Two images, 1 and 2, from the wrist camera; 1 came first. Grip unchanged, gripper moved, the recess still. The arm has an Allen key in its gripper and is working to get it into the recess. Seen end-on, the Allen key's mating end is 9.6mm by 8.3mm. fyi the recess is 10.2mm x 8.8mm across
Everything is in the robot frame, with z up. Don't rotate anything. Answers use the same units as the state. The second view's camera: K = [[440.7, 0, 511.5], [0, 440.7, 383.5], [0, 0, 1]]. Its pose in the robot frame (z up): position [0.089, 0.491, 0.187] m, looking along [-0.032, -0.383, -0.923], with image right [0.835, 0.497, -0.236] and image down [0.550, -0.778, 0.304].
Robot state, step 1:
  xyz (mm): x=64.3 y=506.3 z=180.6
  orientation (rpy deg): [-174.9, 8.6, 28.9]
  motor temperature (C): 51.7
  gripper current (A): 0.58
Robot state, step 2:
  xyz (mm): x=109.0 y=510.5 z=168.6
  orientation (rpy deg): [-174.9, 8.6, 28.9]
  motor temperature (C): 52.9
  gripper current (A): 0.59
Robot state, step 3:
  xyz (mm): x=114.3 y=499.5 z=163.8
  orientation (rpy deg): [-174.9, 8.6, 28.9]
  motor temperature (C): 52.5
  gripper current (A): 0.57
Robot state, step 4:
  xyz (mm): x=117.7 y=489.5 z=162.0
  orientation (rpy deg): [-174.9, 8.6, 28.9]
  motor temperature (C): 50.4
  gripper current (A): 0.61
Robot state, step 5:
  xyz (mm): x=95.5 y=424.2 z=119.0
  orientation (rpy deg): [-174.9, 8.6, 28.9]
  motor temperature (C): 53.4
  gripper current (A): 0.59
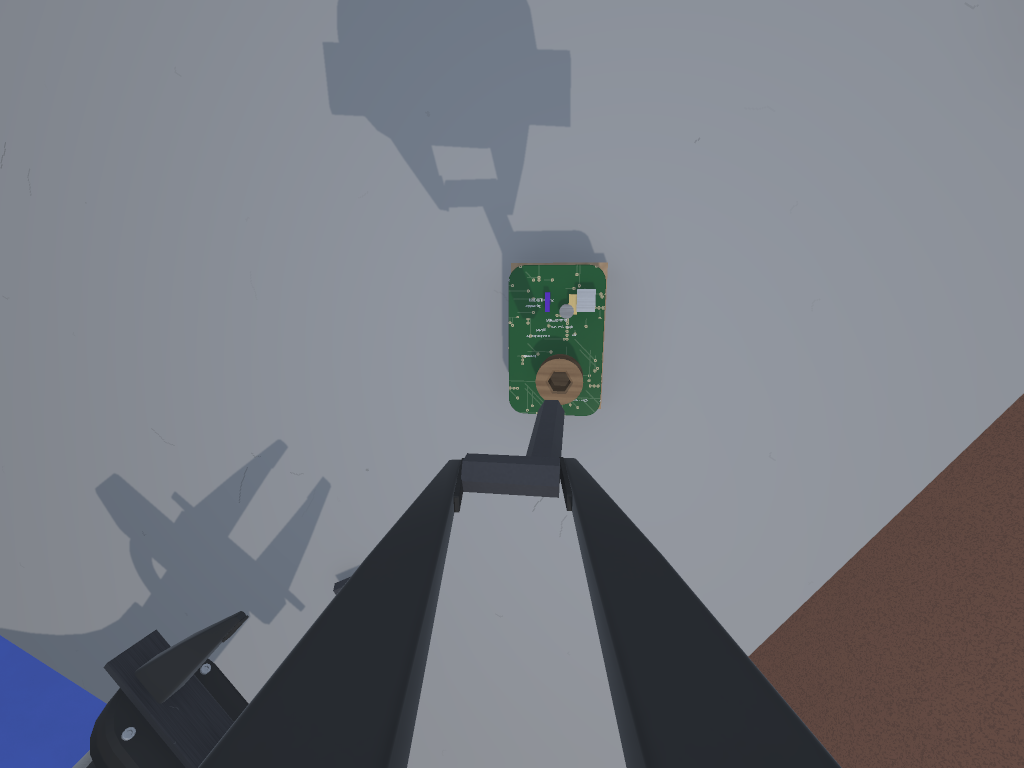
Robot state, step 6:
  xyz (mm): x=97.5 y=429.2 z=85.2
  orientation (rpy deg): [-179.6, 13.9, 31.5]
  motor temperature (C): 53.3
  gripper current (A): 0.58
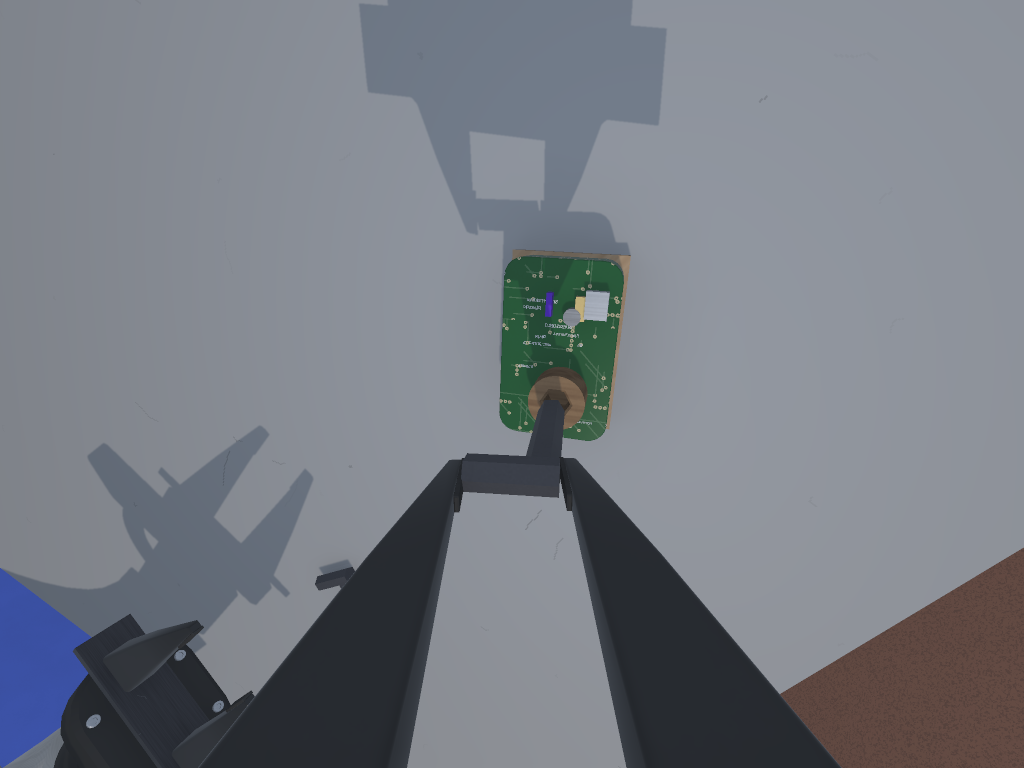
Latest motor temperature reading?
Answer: 53.3 C

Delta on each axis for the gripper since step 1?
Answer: x=33.2 y=-77.1 z=-95.4

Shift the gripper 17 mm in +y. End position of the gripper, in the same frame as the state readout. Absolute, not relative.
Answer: x=97.5 y=446.2 z=85.2
